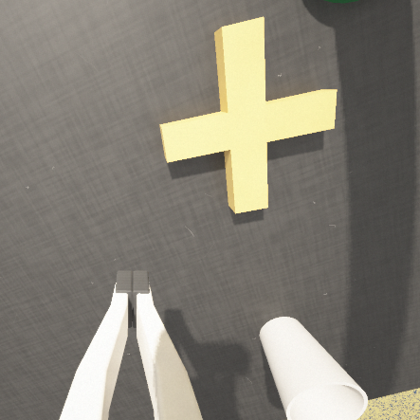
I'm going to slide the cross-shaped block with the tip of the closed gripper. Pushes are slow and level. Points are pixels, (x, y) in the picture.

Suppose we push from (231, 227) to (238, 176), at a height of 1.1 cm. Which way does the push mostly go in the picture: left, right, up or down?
up

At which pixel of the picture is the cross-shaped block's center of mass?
(243, 126)

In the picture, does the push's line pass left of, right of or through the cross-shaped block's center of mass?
Through it

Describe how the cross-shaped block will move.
It slides along with almost no turn.
